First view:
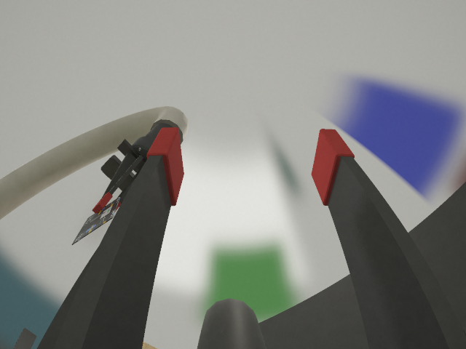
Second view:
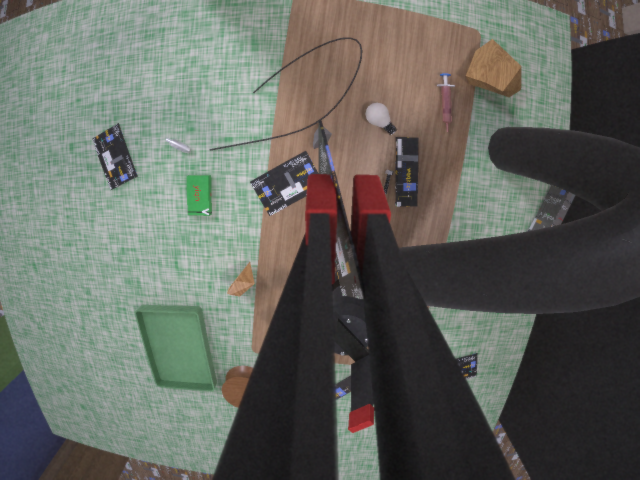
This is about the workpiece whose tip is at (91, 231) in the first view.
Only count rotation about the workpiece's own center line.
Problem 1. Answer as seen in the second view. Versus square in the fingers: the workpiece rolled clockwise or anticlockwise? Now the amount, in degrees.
Anticlockwise, 13.3°
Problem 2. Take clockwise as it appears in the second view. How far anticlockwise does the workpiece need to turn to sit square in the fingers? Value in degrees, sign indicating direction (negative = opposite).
-13.3
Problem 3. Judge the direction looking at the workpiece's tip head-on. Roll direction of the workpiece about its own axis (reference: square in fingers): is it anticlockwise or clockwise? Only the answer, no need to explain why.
Clockwise
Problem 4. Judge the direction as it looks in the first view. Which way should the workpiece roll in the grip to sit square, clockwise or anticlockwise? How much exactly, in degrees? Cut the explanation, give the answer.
Anticlockwise, 13.3°
